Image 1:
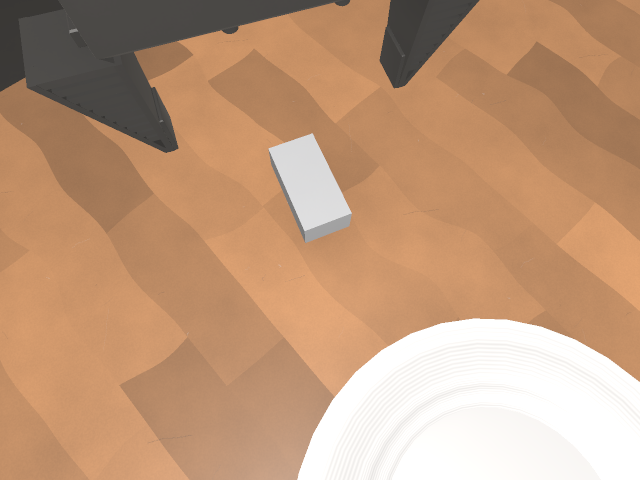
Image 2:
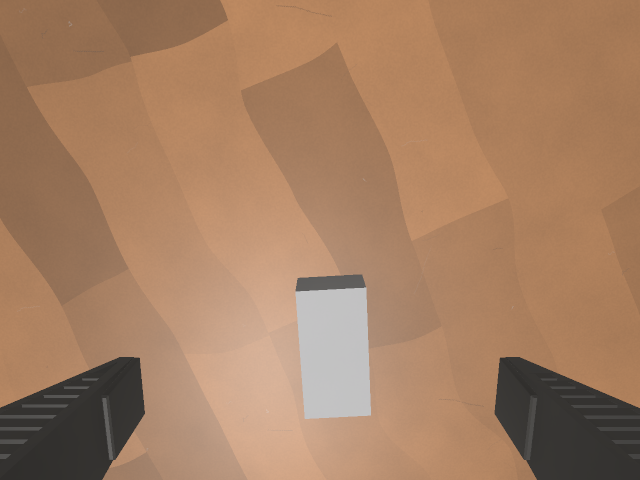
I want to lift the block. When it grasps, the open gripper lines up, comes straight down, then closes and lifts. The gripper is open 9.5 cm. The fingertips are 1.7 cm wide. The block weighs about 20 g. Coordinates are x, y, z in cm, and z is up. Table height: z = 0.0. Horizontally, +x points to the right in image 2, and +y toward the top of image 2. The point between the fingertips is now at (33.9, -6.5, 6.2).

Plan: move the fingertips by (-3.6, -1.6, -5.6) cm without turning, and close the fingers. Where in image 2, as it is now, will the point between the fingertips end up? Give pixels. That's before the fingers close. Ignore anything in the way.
(230, 346)

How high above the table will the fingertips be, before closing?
0.6 cm

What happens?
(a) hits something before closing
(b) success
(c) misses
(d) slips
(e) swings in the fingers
a

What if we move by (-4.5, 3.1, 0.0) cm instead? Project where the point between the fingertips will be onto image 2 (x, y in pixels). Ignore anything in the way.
(142, 275)

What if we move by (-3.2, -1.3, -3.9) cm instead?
(232, 359)

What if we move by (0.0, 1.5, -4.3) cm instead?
(319, 281)
